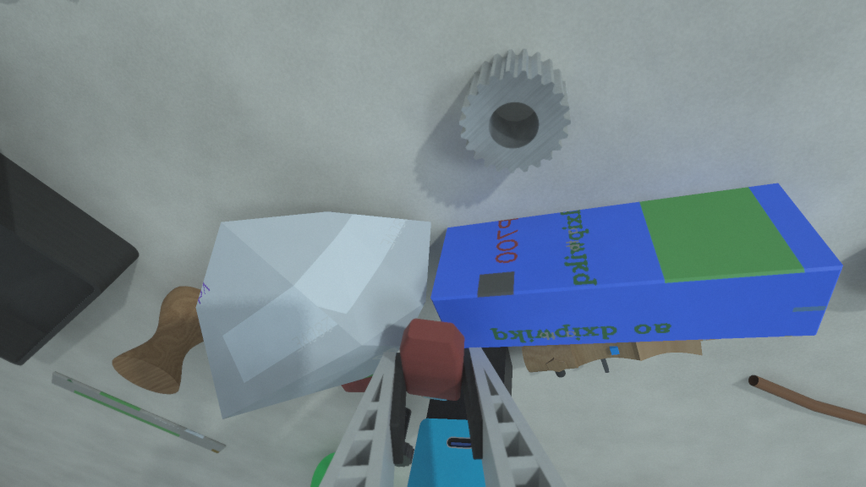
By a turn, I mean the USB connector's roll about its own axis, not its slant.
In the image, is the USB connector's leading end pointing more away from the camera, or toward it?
away
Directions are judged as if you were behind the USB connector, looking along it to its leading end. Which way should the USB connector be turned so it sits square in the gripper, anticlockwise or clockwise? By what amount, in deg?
anticlockwise, 12°
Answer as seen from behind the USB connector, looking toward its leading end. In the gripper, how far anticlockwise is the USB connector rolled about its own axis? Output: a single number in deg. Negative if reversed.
-12
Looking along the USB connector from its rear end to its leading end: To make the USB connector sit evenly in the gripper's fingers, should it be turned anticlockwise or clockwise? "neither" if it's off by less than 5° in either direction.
anticlockwise
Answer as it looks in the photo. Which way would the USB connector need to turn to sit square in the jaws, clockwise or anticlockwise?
anticlockwise
